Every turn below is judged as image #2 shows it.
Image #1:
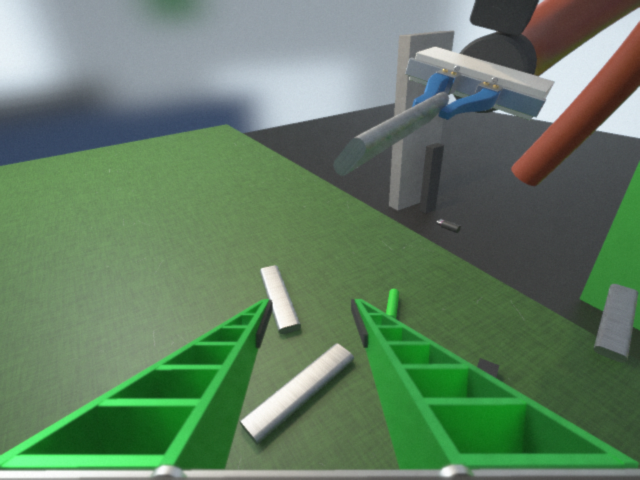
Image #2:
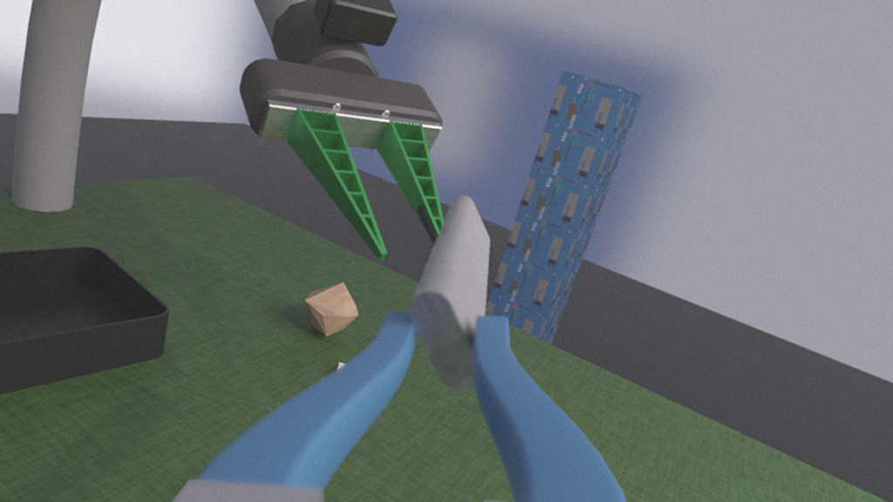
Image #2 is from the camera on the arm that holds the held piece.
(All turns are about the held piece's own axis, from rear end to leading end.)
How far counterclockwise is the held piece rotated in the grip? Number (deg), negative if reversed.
25.5

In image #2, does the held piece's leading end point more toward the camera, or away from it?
Away

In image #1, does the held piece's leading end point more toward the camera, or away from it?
Toward

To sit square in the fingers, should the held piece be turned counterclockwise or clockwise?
Clockwise
